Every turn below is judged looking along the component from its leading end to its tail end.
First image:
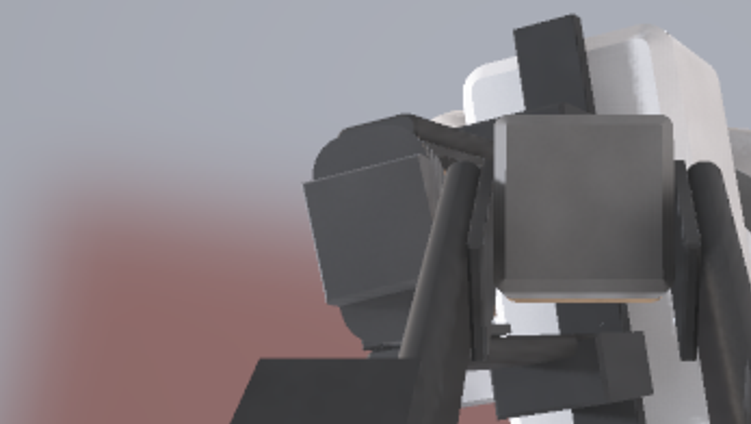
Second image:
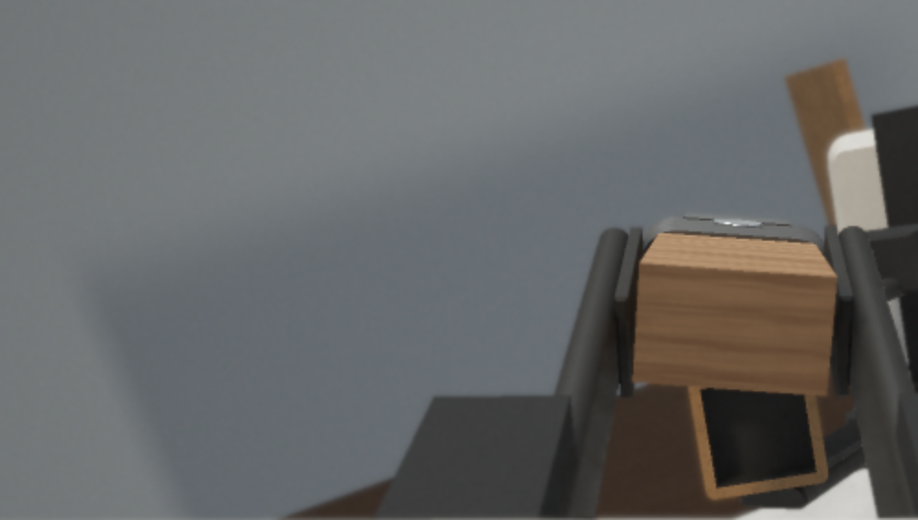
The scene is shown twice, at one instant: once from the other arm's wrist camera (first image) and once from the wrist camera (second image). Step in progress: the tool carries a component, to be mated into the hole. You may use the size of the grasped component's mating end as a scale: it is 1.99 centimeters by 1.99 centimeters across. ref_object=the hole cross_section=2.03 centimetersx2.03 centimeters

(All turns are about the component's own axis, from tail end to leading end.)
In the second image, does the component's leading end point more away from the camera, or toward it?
away
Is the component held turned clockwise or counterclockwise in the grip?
counterclockwise
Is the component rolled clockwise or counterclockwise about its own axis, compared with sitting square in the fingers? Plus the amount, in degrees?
counterclockwise, 4°
